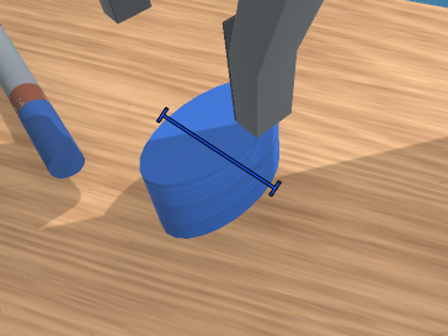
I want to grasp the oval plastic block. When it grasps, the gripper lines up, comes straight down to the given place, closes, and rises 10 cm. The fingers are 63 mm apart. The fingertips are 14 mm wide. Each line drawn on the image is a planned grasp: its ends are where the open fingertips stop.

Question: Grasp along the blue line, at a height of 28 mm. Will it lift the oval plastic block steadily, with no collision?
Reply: Yes.
